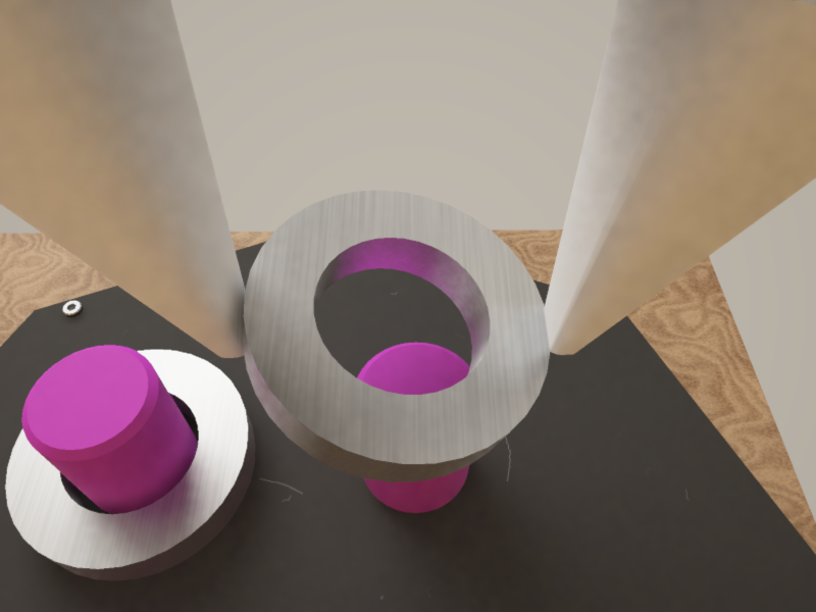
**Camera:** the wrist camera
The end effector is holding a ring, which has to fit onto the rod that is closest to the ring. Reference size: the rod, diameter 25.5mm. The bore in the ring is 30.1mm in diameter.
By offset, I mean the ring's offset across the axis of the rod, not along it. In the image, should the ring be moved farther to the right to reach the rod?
Yes
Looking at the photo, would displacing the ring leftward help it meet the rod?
No
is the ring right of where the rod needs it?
no
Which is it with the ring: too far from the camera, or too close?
Too far from the camera, 2.8 mm.
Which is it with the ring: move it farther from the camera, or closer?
Move it closer to the camera, 2.8 mm.
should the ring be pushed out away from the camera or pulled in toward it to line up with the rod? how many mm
pulled in toward the camera, 2.8 mm
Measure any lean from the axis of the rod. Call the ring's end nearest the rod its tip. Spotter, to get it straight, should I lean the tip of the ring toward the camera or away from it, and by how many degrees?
Toward the camera, 6°
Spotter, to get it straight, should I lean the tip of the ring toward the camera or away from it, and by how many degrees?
Toward the camera, 6°
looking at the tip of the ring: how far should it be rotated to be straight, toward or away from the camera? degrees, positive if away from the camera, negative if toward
-6°
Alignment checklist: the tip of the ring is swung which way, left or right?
left
